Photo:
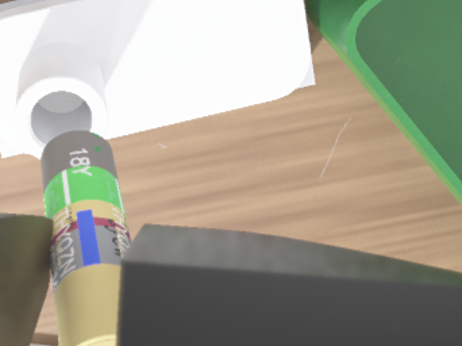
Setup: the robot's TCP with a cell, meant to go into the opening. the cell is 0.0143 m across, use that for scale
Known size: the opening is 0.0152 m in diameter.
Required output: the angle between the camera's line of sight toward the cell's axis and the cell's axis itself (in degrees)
40

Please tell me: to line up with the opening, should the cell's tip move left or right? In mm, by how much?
2.9 mm left

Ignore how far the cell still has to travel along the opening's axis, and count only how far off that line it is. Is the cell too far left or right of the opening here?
right

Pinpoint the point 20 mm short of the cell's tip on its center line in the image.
(87, 229)

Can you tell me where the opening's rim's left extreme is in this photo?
(30, 122)

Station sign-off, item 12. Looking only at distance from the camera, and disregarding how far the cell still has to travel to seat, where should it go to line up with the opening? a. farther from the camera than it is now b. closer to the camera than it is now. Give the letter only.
a

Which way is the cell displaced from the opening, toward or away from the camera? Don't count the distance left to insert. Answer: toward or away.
toward

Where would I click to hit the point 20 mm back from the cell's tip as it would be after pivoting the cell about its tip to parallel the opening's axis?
(79, 205)

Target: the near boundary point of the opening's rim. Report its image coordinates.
(60, 91)

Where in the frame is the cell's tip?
(76, 157)

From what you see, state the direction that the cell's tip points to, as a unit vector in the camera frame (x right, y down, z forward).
[-0.15, -0.60, 0.78]

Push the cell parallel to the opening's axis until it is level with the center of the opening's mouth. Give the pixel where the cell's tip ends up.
(72, 88)

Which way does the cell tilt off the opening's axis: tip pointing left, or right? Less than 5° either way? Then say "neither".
neither

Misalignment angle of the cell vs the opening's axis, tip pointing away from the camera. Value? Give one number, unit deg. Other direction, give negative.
-15

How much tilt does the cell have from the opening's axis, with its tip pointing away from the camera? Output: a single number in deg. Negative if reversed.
-15

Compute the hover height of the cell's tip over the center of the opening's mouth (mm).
39.7
